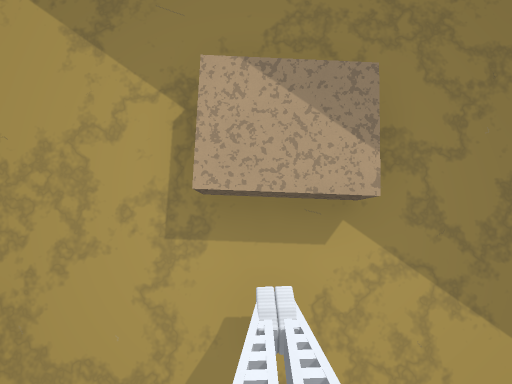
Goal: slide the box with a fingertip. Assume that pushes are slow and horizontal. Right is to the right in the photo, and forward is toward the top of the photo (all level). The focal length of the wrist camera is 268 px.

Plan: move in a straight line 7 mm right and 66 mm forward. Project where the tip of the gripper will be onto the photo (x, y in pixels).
(285, 169)

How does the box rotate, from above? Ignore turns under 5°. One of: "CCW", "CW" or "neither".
neither
